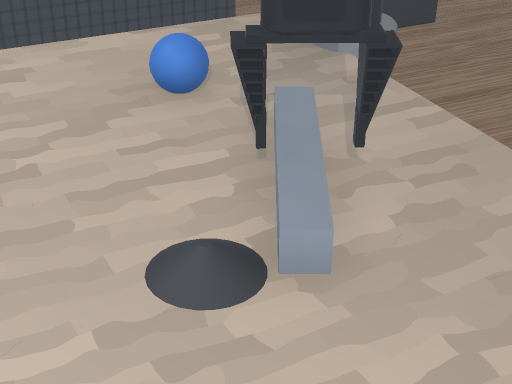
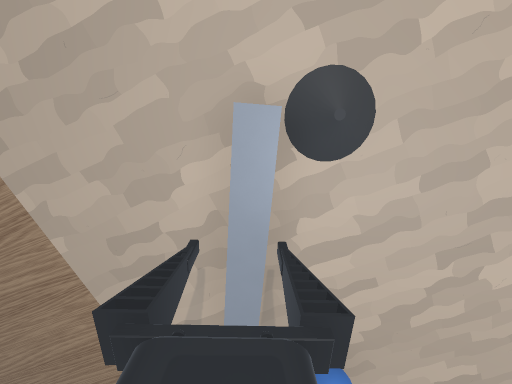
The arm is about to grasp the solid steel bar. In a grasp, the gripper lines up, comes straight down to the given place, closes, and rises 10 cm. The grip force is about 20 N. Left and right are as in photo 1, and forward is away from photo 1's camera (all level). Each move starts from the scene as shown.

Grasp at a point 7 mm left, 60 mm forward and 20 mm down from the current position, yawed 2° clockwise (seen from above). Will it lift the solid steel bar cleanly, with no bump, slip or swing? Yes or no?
No

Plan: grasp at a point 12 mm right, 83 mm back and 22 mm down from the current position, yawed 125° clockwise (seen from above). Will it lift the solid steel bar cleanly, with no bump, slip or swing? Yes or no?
No

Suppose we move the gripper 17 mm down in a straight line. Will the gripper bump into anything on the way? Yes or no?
No

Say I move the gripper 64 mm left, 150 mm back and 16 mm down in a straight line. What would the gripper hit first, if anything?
The solid steel bar
